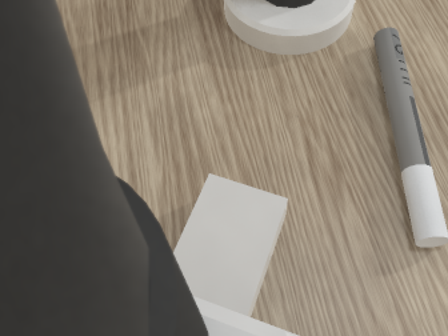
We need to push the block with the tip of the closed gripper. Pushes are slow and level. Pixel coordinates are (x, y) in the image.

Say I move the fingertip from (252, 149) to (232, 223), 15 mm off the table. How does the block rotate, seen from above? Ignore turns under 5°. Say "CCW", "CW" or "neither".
neither
